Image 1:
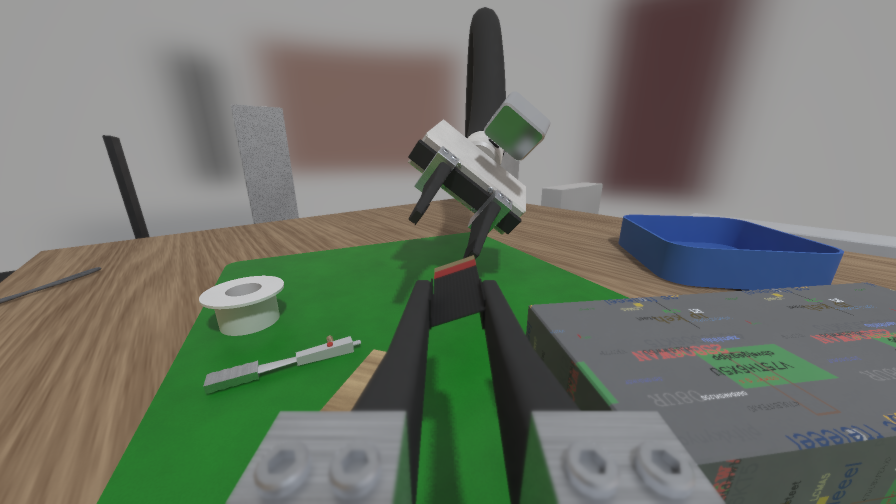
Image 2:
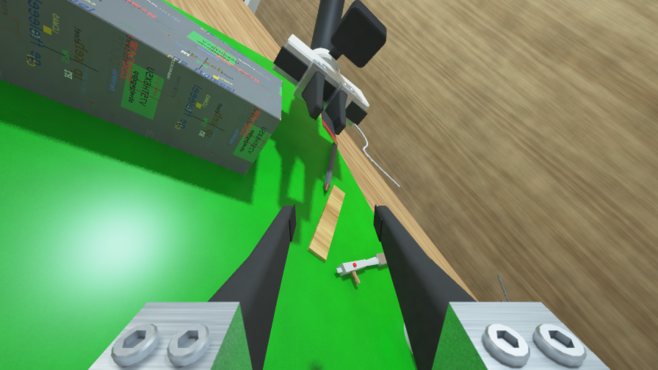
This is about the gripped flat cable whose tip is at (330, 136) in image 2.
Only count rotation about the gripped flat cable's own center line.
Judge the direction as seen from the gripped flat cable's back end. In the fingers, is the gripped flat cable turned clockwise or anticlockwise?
anticlockwise
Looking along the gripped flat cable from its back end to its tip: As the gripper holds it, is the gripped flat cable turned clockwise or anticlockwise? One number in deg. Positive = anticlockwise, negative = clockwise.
20
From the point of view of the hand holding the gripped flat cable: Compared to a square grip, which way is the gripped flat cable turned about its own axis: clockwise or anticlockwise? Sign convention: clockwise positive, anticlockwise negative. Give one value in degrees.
-20
